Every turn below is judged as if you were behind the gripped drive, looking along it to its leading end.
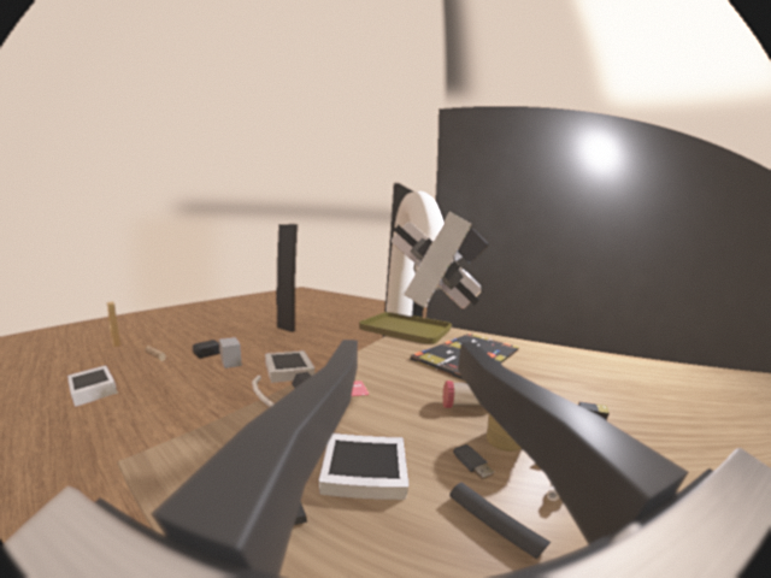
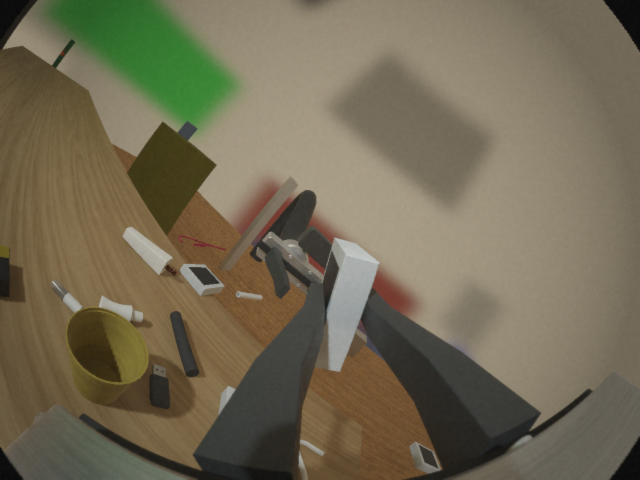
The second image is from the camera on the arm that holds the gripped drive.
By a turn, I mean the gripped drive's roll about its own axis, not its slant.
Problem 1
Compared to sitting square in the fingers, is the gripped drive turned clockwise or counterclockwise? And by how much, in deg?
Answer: Clockwise, 13°
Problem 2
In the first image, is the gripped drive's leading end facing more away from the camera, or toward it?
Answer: Toward
